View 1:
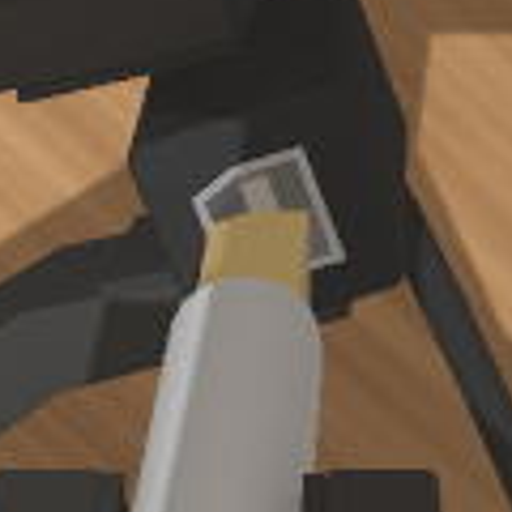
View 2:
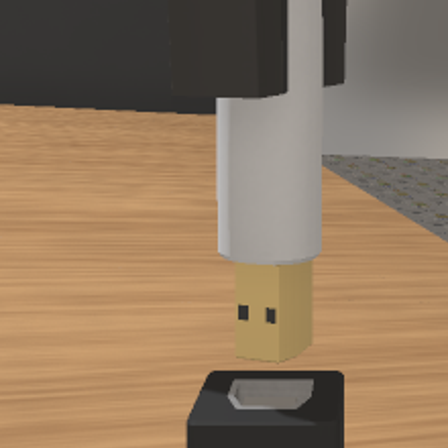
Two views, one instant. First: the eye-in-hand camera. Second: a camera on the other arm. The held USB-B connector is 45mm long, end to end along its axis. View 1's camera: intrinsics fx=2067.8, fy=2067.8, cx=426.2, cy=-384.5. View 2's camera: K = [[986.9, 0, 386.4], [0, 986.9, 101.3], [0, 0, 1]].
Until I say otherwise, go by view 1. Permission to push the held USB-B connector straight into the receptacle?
No. Roll the held USB-B connector 19 deg counterclockwise, as seen from its back end. Then push it straight in.
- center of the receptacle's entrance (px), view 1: (266, 220)
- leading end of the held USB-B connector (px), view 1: (260, 258)
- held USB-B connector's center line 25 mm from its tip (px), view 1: (228, 477)
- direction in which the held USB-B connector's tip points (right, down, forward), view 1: [0.00, -0.24, 0.97]
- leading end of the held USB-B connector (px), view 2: (270, 351)
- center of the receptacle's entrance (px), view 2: (270, 393)
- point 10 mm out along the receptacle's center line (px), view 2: (269, 313)
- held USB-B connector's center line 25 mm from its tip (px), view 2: (269, 147)
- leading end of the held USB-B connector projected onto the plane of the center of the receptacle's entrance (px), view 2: (270, 393)
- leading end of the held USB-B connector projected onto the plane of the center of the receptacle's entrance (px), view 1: (265, 220)

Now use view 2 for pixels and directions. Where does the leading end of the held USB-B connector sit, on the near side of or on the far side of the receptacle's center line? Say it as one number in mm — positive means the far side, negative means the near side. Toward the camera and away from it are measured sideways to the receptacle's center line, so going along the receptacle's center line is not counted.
0.0
